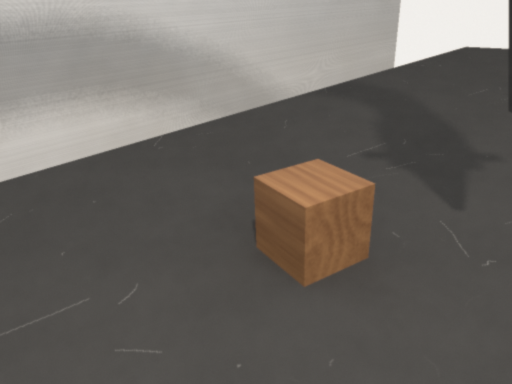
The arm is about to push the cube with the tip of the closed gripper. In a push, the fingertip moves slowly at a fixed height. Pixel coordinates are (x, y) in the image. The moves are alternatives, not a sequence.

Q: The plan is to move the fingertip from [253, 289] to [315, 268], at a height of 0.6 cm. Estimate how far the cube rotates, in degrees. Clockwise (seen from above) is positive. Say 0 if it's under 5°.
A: -28

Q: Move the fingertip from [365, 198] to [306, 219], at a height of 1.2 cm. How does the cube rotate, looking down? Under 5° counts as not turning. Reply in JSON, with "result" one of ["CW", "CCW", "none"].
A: {"result": "CCW"}

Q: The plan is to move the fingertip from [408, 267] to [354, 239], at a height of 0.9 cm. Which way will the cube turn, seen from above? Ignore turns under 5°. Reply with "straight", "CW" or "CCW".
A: CCW

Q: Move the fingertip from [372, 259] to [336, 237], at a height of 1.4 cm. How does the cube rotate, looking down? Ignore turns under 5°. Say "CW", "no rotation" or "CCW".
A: CCW

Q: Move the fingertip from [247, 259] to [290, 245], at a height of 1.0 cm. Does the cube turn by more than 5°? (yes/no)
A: no

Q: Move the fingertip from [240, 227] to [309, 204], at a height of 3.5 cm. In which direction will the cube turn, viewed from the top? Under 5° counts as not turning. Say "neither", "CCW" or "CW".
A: neither
